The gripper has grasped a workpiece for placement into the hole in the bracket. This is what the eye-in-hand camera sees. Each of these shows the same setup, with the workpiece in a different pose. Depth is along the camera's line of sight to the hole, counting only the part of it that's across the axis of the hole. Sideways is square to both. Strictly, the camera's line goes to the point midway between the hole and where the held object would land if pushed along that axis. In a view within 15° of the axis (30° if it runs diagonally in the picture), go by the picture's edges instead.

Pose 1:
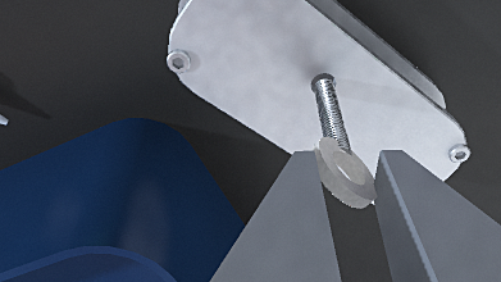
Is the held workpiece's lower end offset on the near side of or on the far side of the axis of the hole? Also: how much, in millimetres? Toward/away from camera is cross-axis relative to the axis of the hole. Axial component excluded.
0.0 mm

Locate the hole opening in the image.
(323, 84)

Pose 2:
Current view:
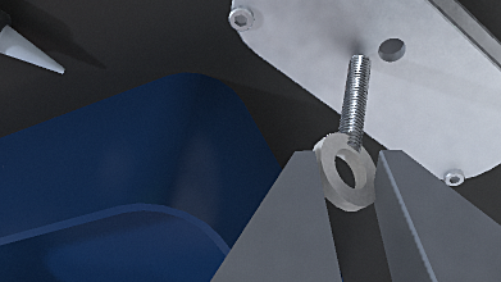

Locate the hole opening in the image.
(391, 50)

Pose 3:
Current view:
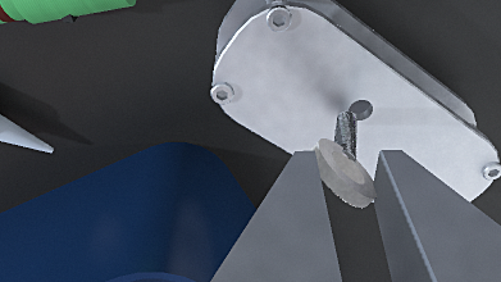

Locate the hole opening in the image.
(360, 110)

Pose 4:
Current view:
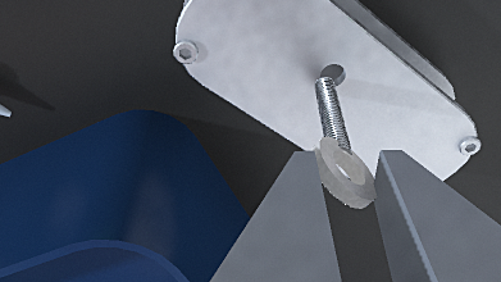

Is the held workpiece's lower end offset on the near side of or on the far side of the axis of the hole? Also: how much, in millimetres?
Far side, 1.4 mm

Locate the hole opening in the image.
(332, 75)
